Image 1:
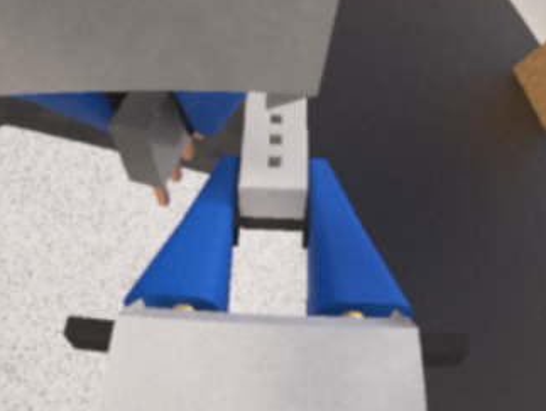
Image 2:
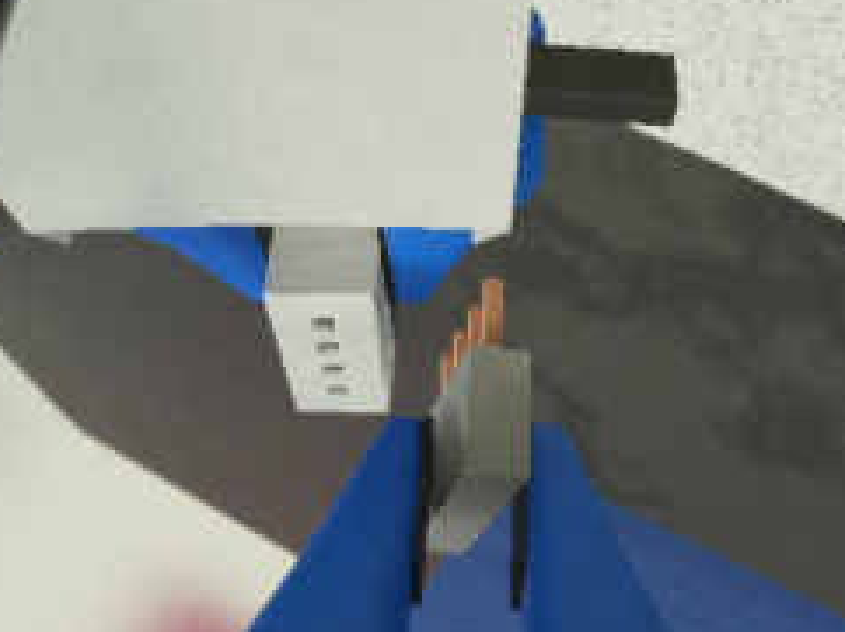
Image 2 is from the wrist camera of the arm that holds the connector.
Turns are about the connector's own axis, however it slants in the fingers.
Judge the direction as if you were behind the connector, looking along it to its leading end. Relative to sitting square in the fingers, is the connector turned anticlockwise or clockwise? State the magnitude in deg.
clockwise, 15°
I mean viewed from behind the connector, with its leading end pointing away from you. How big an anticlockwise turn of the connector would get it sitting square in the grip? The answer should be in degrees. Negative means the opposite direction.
15
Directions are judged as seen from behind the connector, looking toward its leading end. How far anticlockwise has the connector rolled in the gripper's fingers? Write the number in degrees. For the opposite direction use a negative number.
-15
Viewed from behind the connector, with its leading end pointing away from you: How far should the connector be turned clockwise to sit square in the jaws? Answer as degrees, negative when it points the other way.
-15
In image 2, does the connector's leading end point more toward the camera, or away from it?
away
